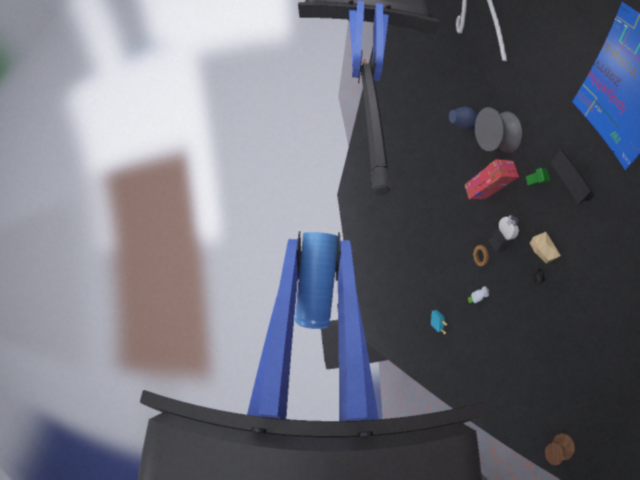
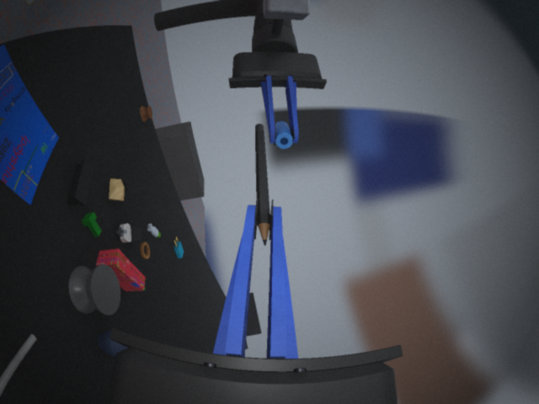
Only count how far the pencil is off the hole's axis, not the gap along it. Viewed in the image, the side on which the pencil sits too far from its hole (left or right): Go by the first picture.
Right

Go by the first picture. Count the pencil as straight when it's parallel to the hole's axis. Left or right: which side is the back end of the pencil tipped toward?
Left

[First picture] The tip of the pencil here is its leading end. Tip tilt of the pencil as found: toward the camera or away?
As found, the tip is tilted 15° toward the camera.

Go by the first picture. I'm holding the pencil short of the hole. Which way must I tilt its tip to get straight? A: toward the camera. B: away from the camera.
B

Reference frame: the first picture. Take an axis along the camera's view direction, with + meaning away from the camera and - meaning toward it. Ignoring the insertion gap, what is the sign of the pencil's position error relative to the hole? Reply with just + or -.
-
